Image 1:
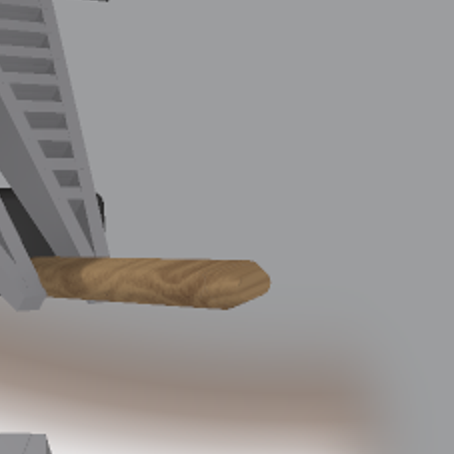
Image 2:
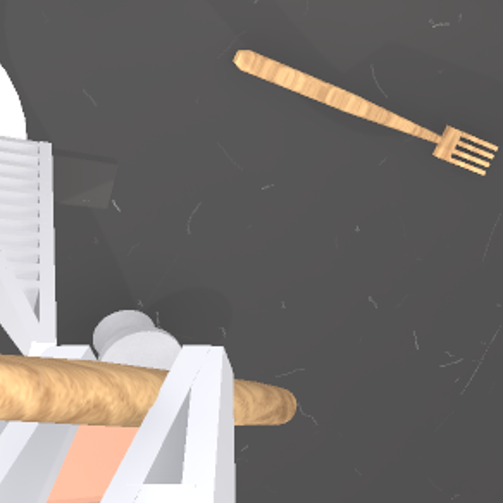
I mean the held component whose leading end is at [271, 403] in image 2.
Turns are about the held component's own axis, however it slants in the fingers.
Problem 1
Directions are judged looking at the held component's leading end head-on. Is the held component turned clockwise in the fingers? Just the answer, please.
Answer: No
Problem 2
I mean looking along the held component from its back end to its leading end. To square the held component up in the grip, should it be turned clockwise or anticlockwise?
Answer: Anticlockwise
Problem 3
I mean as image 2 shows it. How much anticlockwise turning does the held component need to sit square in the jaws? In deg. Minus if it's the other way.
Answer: 13.8
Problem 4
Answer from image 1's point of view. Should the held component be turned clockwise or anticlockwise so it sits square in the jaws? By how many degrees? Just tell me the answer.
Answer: 13.8 degrees clockwise
